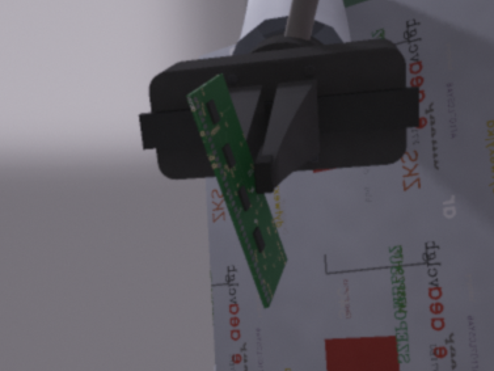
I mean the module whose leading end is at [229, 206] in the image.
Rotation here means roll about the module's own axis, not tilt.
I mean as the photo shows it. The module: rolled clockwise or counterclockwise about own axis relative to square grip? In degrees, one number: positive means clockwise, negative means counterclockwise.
-15
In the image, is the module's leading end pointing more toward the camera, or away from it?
toward
